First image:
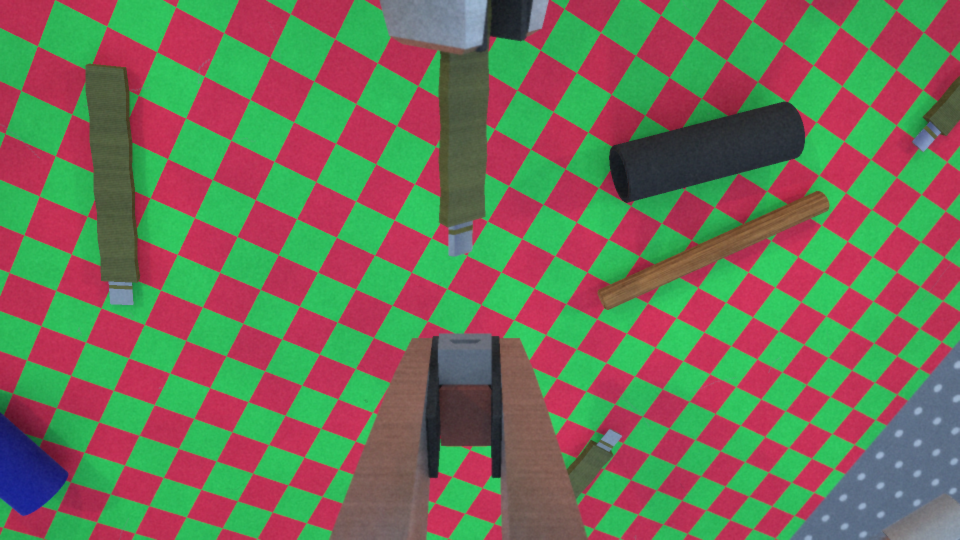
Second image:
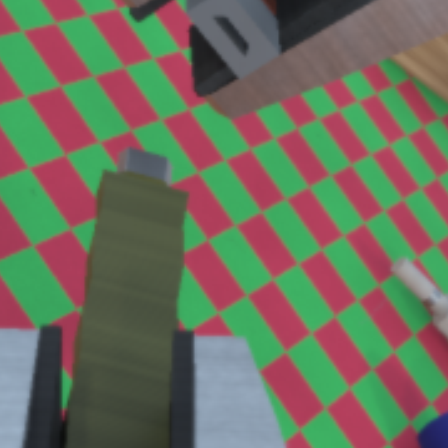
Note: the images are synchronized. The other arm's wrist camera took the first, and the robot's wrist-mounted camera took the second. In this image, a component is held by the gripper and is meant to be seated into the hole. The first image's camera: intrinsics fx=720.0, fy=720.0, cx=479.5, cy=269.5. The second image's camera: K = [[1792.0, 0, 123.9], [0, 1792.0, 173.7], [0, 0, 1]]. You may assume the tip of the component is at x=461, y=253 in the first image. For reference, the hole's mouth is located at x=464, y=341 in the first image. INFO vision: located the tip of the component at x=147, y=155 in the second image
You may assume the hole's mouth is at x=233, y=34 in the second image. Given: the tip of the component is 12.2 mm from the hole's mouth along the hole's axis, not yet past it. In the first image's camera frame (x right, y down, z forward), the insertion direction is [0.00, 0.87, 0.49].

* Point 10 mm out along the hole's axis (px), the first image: x=464, y=294
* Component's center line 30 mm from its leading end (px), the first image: x=464, y=92
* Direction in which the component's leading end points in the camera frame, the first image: [-0.02, 0.89, 0.46]
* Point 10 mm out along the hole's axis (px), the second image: x=234, y=81
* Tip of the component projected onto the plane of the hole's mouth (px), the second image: x=149, y=94
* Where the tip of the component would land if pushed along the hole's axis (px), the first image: x=462, y=308

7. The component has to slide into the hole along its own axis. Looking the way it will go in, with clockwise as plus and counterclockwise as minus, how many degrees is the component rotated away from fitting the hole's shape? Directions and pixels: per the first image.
-37°

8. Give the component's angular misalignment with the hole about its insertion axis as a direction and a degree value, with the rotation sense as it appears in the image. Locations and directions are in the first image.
anticlockwise 37 deg

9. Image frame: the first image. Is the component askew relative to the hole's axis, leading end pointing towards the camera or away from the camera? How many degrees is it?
Towards, 1 deg

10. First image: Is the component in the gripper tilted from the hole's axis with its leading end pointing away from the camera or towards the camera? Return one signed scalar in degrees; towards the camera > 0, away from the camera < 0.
1

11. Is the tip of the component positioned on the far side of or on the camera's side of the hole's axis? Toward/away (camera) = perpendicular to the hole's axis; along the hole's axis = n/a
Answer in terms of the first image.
Far side

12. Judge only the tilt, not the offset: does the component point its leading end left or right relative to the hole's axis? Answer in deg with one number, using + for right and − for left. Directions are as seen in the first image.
-1

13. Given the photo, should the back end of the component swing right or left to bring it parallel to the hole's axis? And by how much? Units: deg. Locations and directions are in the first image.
Left, 1 deg
